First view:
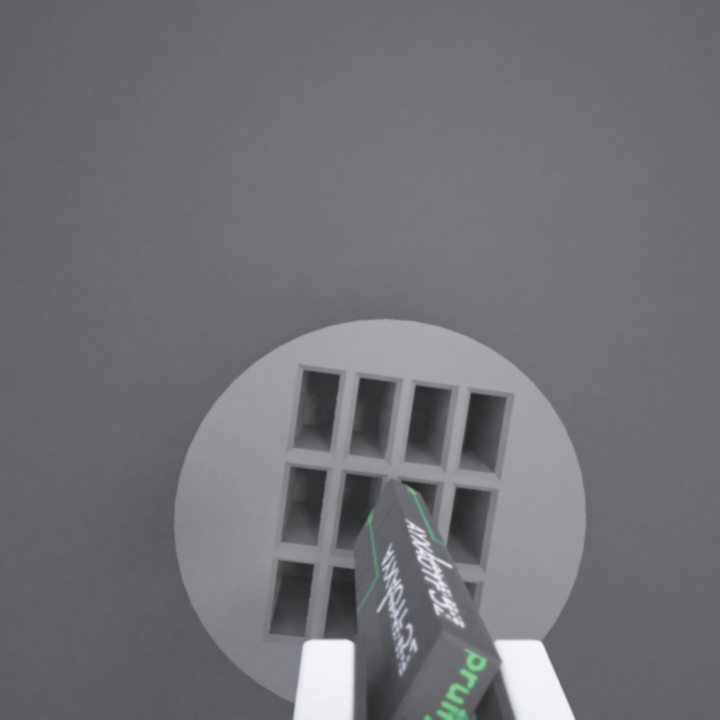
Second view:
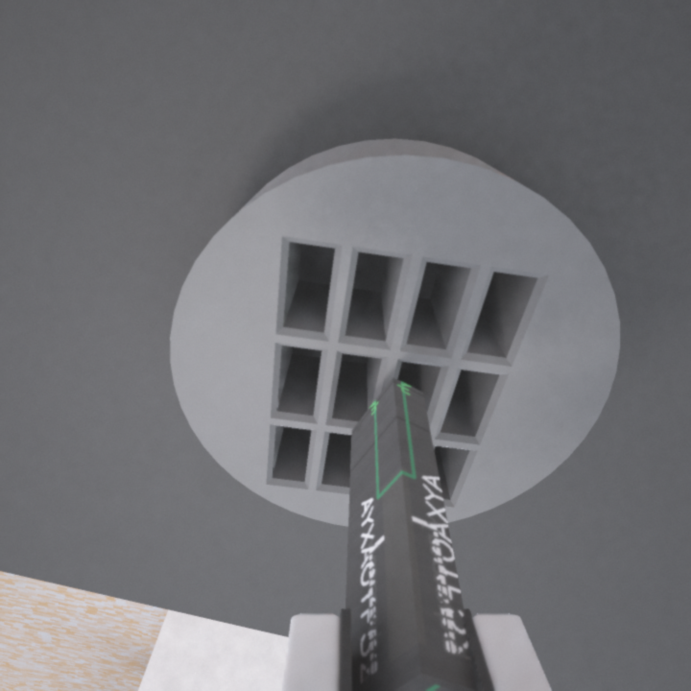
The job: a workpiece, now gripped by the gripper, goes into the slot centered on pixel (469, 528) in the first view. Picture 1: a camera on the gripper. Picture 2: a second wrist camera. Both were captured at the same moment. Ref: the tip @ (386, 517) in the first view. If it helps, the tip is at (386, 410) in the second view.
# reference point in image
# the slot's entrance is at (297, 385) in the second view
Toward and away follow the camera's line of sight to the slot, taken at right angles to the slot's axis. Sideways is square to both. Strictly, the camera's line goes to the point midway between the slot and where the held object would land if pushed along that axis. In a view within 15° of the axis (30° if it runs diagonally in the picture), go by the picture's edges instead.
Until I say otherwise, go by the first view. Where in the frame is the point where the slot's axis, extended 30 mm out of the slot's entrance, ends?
(495, 572)
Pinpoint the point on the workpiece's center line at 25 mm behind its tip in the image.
(394, 550)
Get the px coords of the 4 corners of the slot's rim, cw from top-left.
(456, 488), (493, 493), (481, 568), (445, 564)
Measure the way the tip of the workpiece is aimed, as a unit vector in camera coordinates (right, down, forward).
[-0.04, -0.05, 1.00]
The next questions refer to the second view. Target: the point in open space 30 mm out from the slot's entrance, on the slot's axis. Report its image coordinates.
(284, 445)
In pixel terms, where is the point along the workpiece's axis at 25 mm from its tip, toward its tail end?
(389, 464)
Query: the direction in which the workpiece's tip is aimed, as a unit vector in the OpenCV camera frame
[0.04, -0.53, 0.85]
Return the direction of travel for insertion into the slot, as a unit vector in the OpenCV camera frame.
[0.03, -0.51, 0.86]
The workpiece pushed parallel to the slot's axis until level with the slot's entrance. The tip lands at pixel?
(385, 402)
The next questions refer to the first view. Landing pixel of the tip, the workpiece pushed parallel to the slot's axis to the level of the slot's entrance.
(385, 512)
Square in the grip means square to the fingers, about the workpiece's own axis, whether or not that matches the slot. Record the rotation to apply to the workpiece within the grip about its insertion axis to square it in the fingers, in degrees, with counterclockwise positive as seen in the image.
+29°
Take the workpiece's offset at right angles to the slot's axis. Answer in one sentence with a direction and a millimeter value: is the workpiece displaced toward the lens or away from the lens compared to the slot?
It is displaced 18.7 mm toward the lens.
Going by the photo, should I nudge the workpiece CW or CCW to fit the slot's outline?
Nudge it 21° CCW.
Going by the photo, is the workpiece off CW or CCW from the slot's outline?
It's off 21° CW.
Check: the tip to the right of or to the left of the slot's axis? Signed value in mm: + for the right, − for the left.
-26.5
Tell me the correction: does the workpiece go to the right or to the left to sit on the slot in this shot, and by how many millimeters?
To the right, 26.5 millimeters
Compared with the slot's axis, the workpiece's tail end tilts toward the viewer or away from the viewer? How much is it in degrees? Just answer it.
Toward, 1°
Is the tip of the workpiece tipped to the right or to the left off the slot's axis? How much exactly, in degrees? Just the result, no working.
Left, 1°
